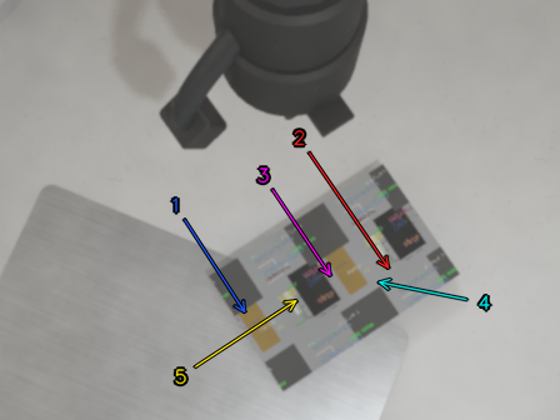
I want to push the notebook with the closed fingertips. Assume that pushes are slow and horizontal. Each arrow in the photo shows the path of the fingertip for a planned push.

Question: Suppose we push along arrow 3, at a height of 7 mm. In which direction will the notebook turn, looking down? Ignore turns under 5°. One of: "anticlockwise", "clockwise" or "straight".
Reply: straight
